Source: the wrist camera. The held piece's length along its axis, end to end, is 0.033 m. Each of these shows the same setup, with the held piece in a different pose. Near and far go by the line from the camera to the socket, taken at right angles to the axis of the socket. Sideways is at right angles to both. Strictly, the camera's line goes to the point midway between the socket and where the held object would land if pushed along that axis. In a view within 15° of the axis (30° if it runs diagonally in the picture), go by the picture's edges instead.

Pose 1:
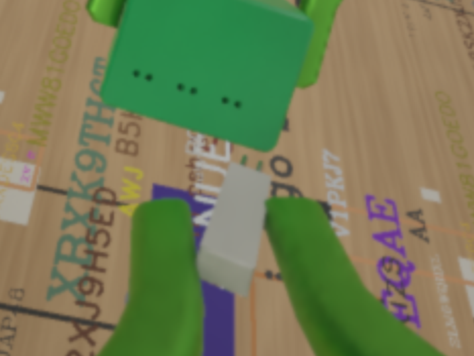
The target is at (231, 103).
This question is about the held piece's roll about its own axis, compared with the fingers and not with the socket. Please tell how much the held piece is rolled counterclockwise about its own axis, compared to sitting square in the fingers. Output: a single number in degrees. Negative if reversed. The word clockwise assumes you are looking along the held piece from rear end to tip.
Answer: -16
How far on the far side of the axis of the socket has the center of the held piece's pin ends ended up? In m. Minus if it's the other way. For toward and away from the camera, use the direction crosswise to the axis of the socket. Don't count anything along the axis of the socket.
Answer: +0.0023
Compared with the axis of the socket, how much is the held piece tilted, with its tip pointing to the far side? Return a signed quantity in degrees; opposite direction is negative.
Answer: +10

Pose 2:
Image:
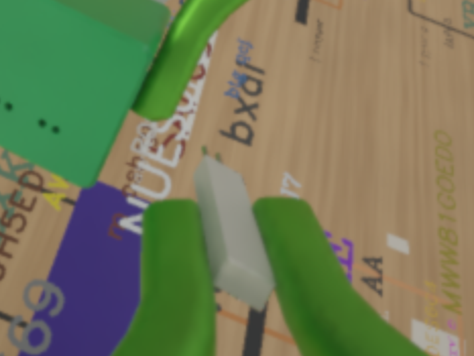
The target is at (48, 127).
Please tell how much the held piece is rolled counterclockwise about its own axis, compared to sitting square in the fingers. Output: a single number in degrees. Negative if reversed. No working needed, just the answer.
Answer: -31
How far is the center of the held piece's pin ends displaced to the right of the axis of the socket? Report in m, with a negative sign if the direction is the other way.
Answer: +0.0258
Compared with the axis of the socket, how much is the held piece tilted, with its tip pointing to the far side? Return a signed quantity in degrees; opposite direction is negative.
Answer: +5

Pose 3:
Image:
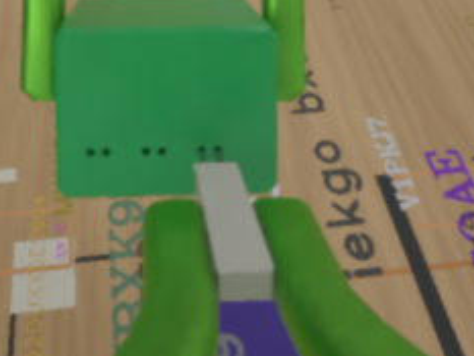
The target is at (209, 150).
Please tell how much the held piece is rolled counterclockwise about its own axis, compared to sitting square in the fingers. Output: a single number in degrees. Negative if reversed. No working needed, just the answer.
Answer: 0
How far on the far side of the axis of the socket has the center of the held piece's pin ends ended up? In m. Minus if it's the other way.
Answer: 0.0000
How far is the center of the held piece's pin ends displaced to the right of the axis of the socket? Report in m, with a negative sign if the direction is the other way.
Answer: -0.0001
